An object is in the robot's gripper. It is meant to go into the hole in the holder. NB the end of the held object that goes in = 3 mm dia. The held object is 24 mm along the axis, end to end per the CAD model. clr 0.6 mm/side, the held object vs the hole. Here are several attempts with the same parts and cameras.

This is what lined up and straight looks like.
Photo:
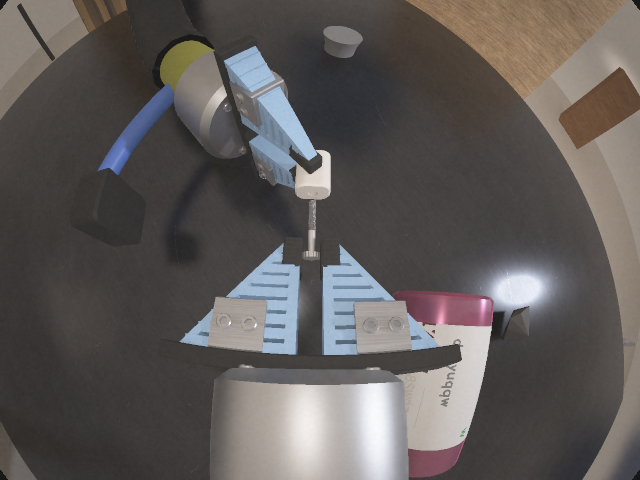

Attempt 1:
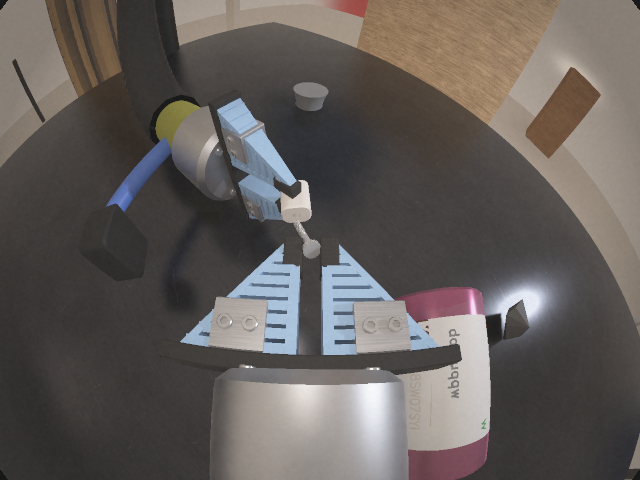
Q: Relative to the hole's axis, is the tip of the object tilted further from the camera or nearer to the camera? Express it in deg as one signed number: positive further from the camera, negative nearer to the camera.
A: 28.3
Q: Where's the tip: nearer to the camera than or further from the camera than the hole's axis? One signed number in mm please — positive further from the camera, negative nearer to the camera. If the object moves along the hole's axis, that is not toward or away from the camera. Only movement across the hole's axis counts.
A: -6.3
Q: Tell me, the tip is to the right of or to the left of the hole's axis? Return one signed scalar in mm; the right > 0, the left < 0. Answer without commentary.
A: -0.3
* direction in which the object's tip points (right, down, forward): [-0.32, -0.48, 0.82]
